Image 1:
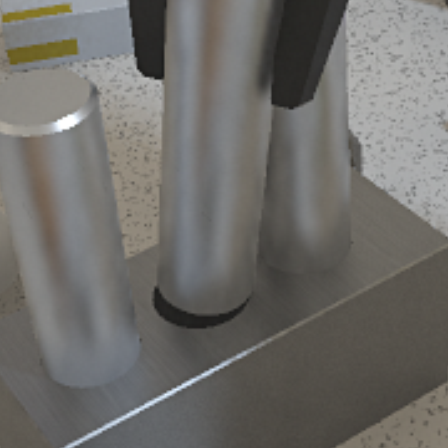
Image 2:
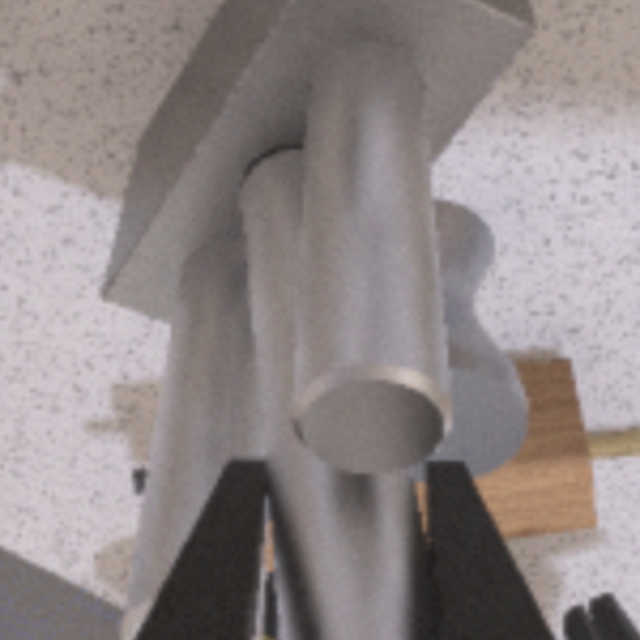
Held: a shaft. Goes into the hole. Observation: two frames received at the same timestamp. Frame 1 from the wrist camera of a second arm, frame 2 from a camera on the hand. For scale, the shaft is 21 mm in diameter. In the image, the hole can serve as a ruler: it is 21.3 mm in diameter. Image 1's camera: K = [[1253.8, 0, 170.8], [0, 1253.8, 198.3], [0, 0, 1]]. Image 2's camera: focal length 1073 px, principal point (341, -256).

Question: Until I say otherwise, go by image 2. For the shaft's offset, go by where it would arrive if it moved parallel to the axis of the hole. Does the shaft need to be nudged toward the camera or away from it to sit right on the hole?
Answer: Away from it
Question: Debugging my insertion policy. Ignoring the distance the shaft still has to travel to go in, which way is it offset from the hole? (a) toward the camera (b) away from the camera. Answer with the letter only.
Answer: a
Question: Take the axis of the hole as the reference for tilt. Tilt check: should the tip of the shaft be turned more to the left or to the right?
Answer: right
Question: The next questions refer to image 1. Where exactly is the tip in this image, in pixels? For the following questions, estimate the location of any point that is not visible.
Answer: (204, 282)
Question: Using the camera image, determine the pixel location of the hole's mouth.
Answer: (201, 294)
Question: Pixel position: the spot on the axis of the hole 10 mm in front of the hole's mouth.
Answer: (196, 259)
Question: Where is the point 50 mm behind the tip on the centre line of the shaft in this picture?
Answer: (218, 102)
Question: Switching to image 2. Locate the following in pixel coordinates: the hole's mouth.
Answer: (296, 187)
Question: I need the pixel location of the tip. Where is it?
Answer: (295, 186)
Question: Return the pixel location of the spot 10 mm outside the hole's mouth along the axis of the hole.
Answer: (293, 229)
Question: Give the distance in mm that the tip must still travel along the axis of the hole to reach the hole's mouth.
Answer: 1.6 mm
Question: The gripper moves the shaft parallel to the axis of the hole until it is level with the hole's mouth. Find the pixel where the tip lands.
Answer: (296, 179)
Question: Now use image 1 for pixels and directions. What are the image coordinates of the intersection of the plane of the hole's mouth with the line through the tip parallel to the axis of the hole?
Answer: (205, 288)
